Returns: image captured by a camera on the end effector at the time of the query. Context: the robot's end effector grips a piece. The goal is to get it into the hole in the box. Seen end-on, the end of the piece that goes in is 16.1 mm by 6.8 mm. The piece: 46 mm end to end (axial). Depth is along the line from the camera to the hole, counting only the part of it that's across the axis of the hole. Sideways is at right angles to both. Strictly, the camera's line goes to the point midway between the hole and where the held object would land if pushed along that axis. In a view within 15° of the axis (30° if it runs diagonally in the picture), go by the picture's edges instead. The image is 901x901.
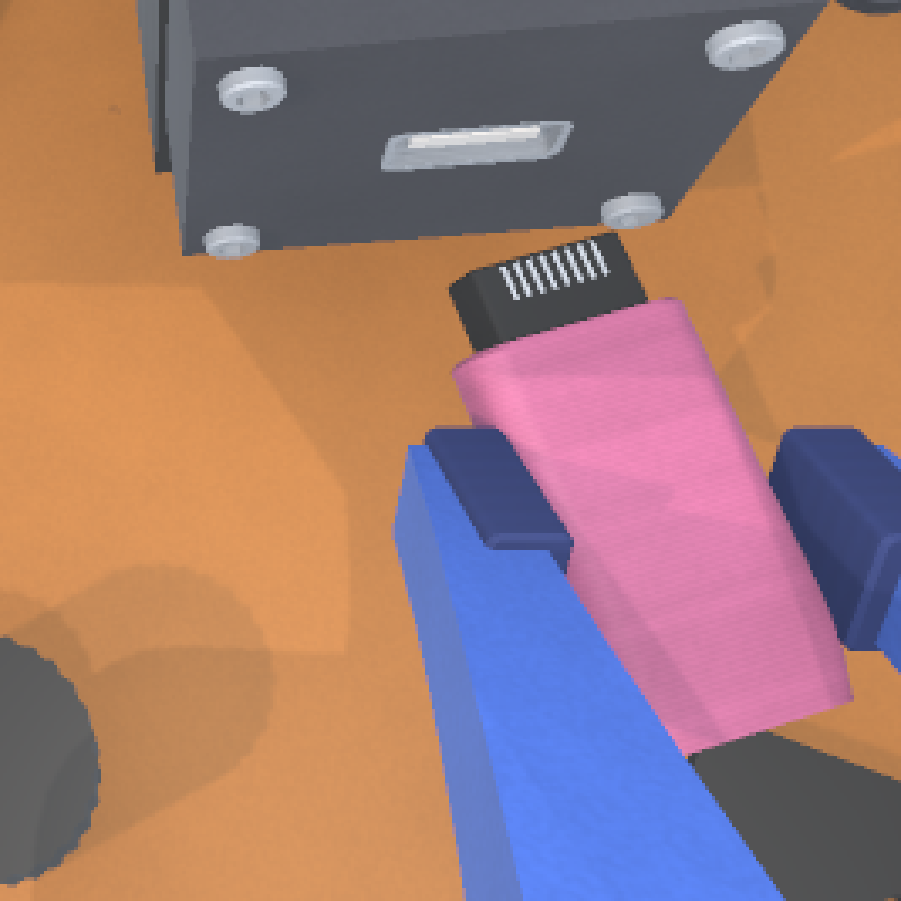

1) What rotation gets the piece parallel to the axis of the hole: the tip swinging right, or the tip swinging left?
right

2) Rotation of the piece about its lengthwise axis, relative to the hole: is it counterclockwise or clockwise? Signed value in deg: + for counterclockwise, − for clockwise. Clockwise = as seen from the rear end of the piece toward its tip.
-10.0

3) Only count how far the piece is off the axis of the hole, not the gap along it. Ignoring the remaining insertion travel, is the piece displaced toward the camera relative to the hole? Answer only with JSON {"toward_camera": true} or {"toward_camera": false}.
{"toward_camera": false}

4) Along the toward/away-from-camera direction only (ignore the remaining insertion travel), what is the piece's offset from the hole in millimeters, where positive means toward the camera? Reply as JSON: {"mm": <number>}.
{"mm": -1}

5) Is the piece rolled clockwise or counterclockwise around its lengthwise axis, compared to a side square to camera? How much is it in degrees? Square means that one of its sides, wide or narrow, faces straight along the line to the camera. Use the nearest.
clockwise, 28.4 degrees

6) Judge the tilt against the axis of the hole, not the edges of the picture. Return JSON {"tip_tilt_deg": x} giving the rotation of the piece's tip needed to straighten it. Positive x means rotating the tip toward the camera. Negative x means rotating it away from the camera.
{"tip_tilt_deg": -12.1}

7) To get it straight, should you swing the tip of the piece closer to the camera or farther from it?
farther

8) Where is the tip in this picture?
(530, 259)

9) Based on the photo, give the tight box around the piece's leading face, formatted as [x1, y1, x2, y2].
[444, 228, 618, 288]

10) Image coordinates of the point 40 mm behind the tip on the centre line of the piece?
(710, 659)

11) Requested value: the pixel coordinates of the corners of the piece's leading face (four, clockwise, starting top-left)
(444, 288), (470, 270), (618, 228), (586, 248)

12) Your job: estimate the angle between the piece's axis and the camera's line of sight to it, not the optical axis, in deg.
82.3 degrees

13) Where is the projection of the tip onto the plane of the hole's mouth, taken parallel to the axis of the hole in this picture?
(504, 146)

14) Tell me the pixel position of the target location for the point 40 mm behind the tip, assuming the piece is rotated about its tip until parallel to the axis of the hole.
(623, 672)
